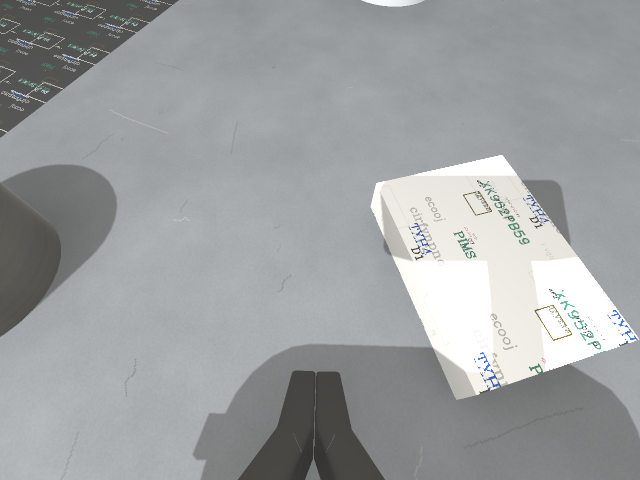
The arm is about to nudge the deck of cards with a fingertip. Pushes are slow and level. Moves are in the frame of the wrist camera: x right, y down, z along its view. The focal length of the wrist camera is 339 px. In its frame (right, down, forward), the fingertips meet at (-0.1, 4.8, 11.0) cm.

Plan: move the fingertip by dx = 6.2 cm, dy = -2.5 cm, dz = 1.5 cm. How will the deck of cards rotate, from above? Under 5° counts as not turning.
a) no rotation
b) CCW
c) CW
b

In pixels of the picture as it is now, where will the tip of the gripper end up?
(483, 302)
